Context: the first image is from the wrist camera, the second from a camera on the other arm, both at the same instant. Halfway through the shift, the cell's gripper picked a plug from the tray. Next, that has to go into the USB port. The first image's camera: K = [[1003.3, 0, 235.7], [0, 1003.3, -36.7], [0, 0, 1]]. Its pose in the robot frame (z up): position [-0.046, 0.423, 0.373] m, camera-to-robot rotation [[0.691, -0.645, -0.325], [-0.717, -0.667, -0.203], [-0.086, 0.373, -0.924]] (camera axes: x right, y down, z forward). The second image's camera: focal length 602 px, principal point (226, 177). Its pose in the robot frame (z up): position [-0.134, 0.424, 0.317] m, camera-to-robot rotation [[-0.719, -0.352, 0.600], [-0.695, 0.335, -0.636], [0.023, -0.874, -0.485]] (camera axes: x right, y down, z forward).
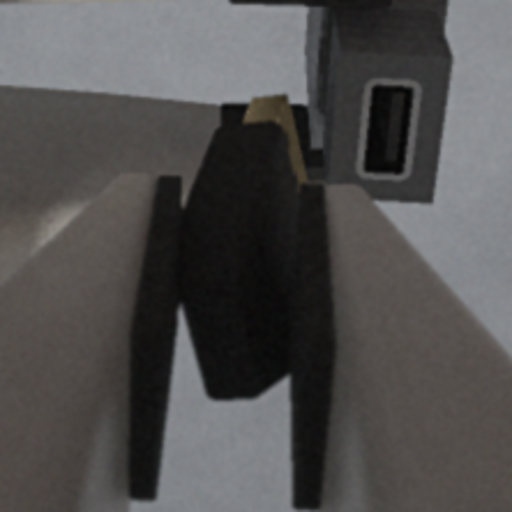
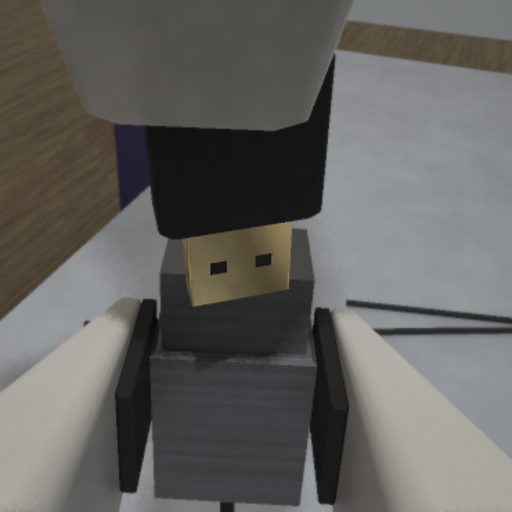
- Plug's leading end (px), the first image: (279, 139)
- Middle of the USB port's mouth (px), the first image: (388, 130)
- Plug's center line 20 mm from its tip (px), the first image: (252, 236)
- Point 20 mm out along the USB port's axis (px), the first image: (408, 232)
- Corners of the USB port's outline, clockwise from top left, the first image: (371, 84), (414, 86), (403, 175), (362, 172)
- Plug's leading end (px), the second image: (236, 286)
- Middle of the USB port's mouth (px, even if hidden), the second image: (238, 249)
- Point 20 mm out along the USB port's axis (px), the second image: (243, 120)
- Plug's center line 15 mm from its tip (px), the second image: (235, 186)
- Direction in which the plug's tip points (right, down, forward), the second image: [0.02, 0.82, 0.57]
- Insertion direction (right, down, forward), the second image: [-0.03, 0.90, 0.44]
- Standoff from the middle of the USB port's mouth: 3 mm
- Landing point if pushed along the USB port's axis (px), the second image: (235, 307)
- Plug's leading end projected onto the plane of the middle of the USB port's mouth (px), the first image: (279, 124)
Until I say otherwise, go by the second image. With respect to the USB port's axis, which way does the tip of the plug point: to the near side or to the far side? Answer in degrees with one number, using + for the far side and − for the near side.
+8.6
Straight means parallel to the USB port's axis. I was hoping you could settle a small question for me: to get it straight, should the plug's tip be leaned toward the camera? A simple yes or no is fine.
Yes
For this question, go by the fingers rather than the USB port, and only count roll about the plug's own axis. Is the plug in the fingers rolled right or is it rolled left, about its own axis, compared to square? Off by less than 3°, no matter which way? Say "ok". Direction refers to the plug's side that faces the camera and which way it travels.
Right
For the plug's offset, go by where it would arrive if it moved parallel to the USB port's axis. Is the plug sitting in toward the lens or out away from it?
in
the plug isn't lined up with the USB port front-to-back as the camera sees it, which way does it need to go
back, away from the camera
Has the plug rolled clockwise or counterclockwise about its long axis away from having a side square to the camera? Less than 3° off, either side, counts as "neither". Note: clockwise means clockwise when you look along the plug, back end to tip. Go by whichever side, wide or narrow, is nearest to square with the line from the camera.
Counterclockwise
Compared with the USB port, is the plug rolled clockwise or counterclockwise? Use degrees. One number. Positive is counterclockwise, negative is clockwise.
+15.4
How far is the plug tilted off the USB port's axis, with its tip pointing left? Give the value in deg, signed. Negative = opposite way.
-2.2
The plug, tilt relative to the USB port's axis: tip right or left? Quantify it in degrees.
2.2° right
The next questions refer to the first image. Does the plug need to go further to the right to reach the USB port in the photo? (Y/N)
Y
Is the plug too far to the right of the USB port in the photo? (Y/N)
N
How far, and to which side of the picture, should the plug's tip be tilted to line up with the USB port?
8.1° to the left
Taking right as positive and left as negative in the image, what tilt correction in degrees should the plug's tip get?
-8.1°
